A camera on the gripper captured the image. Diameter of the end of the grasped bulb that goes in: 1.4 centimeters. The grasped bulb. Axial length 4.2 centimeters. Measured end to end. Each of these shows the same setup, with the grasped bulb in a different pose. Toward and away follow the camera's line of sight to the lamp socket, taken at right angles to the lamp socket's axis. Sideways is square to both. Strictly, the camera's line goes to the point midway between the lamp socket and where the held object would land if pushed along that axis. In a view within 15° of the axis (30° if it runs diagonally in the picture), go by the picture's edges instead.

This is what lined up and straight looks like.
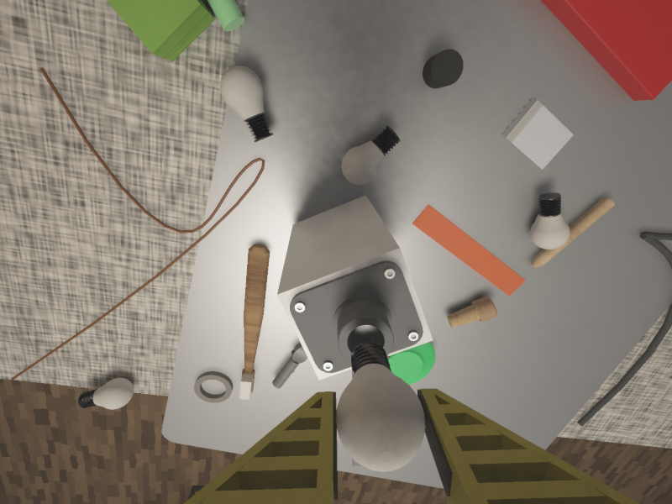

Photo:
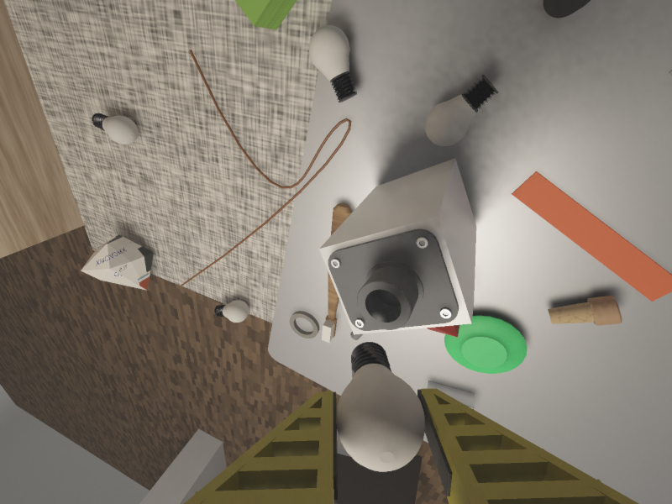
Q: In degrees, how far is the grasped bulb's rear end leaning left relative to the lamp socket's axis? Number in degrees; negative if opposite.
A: -21.0
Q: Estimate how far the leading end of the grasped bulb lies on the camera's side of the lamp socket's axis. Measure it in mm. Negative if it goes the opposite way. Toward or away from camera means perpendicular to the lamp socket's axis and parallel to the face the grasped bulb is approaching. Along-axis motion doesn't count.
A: -10.9
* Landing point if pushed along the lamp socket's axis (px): (382, 330)
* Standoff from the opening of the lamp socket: 17.8 mm

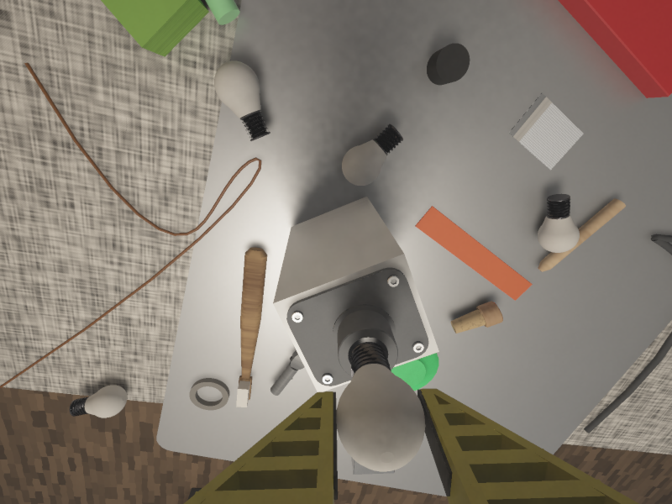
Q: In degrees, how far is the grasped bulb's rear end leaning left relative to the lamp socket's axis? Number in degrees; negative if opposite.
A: -0.2
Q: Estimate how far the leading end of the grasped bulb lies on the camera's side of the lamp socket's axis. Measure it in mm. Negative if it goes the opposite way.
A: -0.1
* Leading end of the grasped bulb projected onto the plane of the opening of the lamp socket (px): (368, 355)
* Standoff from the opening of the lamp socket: 0.9 mm
